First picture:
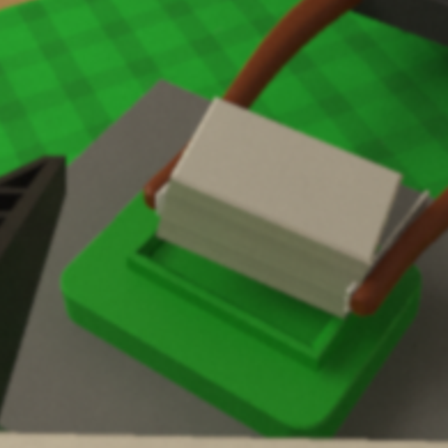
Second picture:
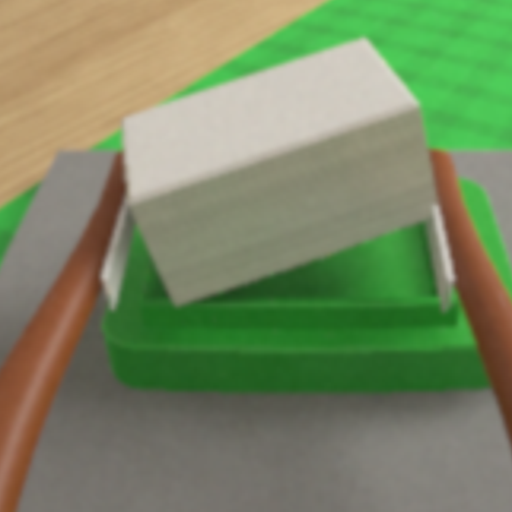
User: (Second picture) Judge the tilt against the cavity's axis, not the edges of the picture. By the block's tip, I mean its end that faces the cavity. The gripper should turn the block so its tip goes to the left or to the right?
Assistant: So the tip goes to the left.
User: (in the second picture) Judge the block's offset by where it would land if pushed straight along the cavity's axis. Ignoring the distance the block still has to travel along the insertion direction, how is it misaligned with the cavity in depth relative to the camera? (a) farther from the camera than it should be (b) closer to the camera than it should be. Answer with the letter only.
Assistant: b
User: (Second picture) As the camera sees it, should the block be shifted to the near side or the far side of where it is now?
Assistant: the far side
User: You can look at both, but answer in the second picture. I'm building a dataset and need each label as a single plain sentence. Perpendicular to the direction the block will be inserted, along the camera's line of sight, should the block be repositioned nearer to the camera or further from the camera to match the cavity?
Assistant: It should be repositioned further from the camera.
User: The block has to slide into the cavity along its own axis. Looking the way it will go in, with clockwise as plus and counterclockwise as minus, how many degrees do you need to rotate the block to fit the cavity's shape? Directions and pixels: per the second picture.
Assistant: +14°
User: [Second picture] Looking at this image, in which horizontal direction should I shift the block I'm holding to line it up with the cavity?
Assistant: To the right.
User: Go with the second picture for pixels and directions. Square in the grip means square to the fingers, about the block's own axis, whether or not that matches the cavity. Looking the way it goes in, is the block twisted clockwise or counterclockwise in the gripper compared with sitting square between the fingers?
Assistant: It's twisted counterclockwise in the gripper.
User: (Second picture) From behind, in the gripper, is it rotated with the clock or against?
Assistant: against
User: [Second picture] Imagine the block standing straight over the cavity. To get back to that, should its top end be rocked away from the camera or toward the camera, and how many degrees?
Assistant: Away from the camera, 3 degrees.
